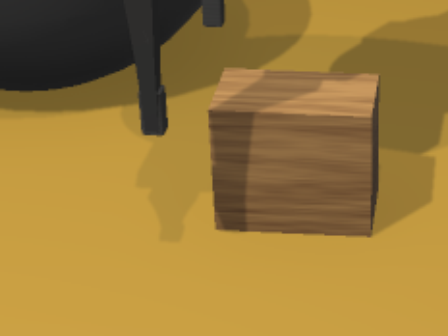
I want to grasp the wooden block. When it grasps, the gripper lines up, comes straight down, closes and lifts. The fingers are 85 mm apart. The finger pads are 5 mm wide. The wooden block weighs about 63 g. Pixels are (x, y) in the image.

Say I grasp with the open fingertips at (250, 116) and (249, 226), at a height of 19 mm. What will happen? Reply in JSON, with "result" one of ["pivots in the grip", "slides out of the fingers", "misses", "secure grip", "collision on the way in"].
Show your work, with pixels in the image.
Way in: clear.
The fingers overlap it by 32 mm from their tips.
Width at the pads: 35 mm
Once gripped, the pads press on it about 5° from head-on.
Weight: about 63 g
Center of mass: (297, 152), 18 mm horizontally from the middle of where it's gripped
The pads can hold that.
Answer: {"result": "secure grip"}
